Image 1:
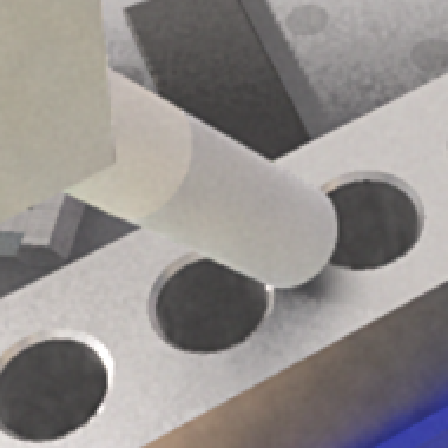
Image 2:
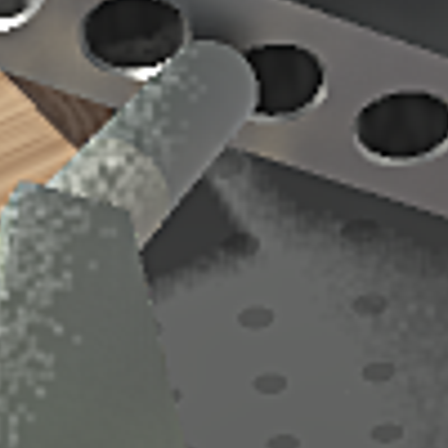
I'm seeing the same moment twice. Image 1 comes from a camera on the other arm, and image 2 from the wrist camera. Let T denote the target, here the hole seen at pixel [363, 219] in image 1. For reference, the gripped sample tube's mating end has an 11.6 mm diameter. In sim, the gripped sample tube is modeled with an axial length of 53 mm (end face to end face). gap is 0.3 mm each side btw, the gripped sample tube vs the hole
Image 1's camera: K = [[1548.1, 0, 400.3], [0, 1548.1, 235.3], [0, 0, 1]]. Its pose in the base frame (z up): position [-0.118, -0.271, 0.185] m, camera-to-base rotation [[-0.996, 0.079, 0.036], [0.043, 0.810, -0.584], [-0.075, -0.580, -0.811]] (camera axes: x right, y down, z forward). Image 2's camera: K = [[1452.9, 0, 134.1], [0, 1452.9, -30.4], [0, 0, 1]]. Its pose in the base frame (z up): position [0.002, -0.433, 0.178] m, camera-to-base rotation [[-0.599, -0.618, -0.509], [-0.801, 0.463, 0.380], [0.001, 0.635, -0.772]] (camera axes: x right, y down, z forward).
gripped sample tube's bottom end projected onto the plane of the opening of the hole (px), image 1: (299, 253)
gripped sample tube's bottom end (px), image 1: (296, 238)

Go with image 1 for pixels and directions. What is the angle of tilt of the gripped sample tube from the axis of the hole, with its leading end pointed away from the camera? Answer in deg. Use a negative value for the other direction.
10

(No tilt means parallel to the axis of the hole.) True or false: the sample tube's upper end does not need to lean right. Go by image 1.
false

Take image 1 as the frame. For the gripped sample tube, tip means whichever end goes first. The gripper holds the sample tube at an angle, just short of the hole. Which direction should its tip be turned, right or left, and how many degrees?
Left, 28 degrees
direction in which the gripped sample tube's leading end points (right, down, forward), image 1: [0.50, 0.29, 0.82]

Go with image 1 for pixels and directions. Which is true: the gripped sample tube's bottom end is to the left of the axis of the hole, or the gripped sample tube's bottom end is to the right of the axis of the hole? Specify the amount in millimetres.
7.5 mm left

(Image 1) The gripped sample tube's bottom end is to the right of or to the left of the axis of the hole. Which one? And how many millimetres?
7.5 mm left
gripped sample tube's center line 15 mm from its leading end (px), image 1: (212, 195)
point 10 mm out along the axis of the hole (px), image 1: (354, 163)
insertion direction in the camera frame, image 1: [0.08, 0.58, 0.81]
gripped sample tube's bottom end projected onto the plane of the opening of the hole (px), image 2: (215, 64)
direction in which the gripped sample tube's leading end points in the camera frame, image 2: [0.45, -0.38, 0.81]
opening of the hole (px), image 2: (274, 84)
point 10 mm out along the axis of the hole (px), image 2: (280, 143)
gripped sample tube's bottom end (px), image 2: (216, 80)

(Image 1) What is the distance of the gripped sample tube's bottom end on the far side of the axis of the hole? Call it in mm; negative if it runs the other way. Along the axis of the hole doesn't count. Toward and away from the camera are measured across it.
-2.9

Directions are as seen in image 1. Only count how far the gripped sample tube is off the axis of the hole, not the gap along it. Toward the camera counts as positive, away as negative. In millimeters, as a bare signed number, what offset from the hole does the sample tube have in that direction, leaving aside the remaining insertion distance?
2.9

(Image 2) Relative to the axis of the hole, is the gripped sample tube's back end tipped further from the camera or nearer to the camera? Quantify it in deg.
17° nearer

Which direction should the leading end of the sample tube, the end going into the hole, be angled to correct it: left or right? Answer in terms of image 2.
left

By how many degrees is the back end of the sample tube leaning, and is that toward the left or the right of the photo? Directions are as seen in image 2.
25°, toward the left.

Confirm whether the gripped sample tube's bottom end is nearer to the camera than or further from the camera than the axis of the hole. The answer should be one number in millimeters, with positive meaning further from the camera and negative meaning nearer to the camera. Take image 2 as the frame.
-4.1

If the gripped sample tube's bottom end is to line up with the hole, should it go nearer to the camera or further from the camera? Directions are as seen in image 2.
further
